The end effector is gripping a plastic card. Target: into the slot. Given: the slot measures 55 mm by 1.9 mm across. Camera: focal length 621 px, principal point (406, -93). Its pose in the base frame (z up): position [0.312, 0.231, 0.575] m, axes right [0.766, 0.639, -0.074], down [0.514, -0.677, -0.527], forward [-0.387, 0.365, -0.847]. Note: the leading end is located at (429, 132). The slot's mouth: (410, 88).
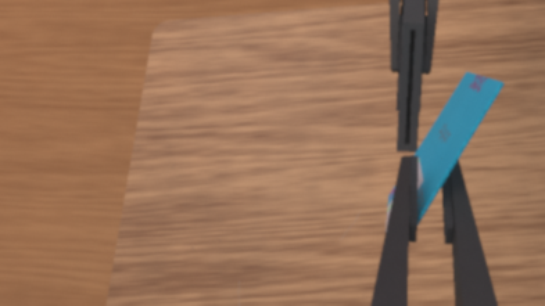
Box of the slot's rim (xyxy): [404, 30, 415, 144]
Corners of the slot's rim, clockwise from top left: (410, 30), (415, 30), (409, 144), (404, 144)
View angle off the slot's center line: 29 deg
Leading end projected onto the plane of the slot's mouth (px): (428, 88)
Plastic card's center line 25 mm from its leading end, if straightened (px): (430, 174)

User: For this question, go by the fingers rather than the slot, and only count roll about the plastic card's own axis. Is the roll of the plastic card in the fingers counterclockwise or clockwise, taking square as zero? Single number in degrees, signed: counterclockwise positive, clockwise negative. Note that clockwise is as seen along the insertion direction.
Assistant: -31

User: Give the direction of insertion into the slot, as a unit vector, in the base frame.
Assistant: [-0.47, 0.52, -0.71]

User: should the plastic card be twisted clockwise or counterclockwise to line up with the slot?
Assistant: counterclockwise

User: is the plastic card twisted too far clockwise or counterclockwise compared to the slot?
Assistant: clockwise

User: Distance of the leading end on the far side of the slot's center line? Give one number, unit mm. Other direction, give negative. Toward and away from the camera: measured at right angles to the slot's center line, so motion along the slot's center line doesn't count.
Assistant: -0.2

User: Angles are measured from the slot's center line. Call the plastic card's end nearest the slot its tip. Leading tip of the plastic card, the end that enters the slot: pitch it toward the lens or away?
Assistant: Toward the lens

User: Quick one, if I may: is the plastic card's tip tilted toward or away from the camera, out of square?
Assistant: Away

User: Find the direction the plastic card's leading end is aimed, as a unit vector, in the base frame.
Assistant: [-0.27, 0.19, -0.94]

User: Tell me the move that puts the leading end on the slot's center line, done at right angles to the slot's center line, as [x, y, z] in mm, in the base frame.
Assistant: [-6.1, -5.1, 0.3]
